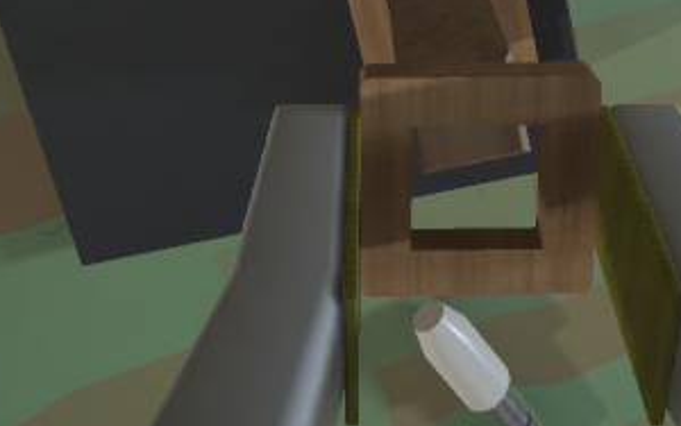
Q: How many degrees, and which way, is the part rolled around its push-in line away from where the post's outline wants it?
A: 13° clockwise.
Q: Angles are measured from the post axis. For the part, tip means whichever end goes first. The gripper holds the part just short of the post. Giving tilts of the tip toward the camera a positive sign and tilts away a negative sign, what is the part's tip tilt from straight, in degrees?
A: -2°
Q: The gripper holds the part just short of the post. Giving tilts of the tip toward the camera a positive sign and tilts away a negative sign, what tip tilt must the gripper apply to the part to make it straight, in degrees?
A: +2°
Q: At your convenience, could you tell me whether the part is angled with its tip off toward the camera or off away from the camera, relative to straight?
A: Away
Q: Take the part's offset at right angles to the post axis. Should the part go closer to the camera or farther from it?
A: Closer
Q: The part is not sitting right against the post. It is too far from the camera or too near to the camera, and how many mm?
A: Too far from the camera, by 4.3 mm.
